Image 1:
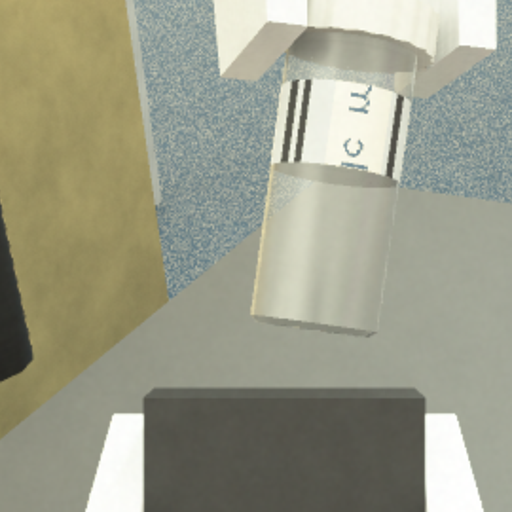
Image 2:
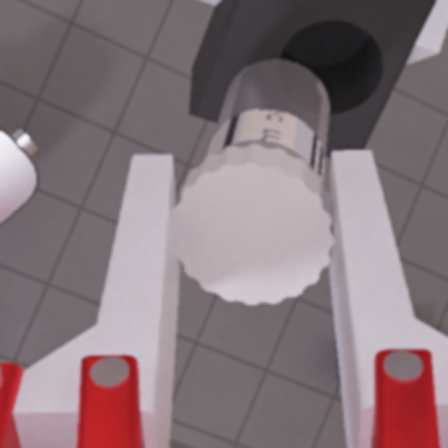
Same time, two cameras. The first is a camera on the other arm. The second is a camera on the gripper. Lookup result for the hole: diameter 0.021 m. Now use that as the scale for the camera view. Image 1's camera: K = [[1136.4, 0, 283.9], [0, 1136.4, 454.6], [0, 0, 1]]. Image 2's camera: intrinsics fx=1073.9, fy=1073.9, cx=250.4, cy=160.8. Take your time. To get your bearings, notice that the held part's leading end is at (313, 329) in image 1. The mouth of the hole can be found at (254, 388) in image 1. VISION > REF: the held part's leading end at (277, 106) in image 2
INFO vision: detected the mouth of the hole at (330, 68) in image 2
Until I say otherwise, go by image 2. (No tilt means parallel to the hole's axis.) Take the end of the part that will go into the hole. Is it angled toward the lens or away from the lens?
Away from the lens
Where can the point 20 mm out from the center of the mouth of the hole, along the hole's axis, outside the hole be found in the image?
(338, 118)
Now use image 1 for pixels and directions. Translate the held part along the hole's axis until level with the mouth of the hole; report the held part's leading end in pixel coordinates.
(313, 388)
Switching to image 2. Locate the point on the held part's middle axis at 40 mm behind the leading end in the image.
(257, 207)
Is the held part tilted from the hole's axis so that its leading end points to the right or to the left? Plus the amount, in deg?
Right, 6°
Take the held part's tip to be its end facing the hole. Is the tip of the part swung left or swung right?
It's swung right.
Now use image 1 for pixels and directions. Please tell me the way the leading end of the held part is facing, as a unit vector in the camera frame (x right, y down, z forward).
[-0.14, 0.98, 0.10]
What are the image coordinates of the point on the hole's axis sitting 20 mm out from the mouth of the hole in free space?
(254, 255)
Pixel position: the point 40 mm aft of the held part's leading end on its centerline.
(349, 70)
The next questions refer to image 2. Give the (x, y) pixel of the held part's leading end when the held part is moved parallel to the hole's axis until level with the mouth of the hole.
(276, 83)
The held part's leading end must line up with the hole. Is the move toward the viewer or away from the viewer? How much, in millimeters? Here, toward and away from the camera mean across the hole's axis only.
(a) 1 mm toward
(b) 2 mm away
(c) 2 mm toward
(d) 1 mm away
c
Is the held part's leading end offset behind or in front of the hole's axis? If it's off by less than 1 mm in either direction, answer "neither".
Behind
